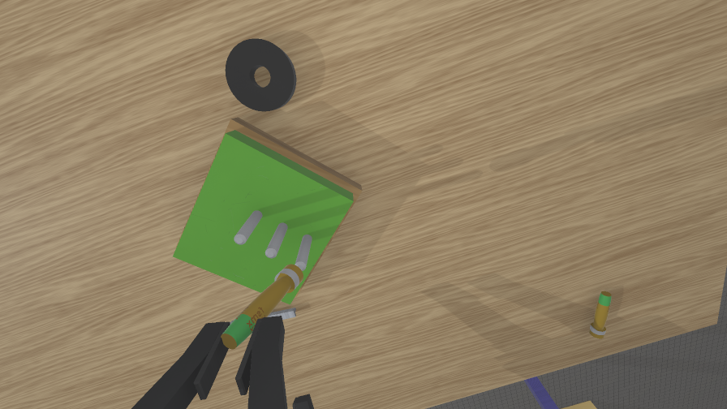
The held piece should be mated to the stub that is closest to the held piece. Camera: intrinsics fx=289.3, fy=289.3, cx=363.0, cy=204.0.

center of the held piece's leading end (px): [293, 273]
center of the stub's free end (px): [300, 267]
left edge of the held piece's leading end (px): [284, 269]
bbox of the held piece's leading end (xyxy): [284, 264, 303, 283]
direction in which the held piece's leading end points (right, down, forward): [0.30, -0.32, 0.90]
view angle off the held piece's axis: 45 degrees
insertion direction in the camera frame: [-0.06, -0.36, 0.93]
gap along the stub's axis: 9 mm
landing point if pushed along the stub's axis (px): [296, 264]
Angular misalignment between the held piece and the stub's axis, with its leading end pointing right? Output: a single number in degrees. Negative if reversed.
21
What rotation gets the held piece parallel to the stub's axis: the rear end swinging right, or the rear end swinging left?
right
